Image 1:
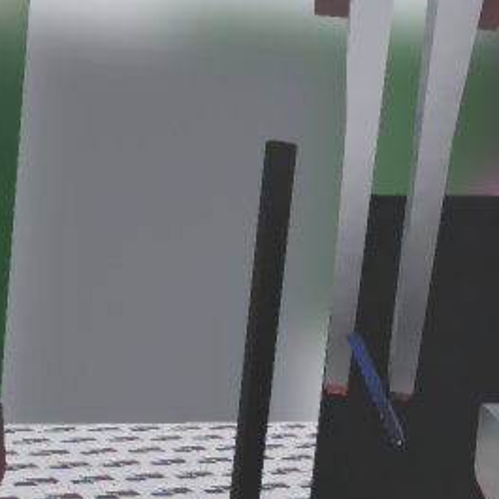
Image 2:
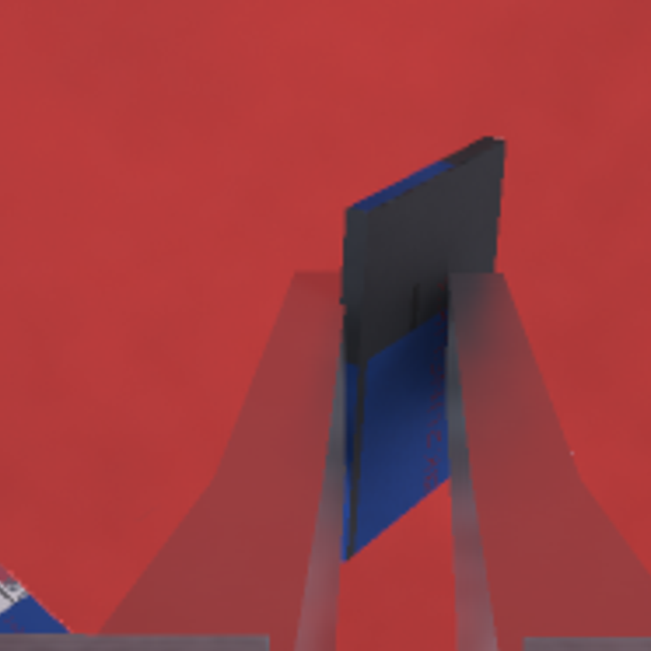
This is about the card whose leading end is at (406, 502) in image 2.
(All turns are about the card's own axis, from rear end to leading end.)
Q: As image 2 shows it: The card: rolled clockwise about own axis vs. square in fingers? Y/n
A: yes
